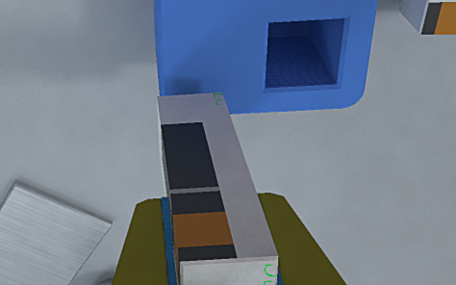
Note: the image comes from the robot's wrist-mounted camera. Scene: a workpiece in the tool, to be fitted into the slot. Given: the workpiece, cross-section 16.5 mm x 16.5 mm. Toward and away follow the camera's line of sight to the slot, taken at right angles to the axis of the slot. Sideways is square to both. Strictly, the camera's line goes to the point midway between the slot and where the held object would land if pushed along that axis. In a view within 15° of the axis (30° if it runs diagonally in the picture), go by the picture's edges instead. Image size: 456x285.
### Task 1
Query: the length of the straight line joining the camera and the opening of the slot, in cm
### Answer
17.2 cm
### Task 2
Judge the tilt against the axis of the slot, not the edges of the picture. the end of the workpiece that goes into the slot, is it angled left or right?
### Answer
left
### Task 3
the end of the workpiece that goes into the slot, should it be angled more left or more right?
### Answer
right
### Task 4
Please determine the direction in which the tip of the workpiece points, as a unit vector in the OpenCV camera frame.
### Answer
[-0.01, -0.45, 0.89]
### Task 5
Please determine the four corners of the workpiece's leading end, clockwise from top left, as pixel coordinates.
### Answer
(158, 97), (219, 93), (219, 145), (160, 149)
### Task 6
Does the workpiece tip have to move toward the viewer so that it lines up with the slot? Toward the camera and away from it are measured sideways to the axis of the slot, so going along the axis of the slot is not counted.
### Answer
Yes
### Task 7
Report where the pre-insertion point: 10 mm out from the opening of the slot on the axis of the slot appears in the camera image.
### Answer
(314, 74)
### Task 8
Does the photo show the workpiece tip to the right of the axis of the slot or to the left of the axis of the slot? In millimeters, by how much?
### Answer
Left, 33 mm
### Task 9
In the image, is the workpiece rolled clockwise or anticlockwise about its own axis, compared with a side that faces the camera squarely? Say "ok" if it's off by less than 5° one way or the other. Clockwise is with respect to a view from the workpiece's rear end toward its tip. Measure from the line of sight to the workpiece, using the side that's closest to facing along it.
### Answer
Clockwise
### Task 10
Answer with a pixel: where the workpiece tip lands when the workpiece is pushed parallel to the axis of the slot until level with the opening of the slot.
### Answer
(187, 107)
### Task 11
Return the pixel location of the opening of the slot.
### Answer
(304, 56)
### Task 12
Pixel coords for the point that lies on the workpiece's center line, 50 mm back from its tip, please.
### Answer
(218, 250)
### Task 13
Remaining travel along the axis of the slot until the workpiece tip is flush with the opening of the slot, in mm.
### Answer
7 mm
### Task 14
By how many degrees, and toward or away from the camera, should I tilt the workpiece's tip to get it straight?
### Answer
3.3 degrees, toward the camera.
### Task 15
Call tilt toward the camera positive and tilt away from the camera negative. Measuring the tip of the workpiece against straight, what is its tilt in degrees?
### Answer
-3.3°
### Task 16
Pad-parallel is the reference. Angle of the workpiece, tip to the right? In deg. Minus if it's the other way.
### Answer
-0.9
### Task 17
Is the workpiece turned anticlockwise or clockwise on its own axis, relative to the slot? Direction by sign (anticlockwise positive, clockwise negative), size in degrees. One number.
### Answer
0.0
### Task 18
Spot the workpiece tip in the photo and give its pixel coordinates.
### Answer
(189, 122)
